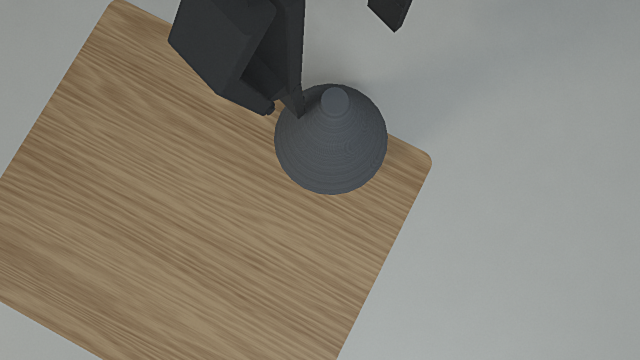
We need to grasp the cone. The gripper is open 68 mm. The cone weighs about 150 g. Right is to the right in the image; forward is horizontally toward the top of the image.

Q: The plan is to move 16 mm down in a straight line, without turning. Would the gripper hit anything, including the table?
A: Yes
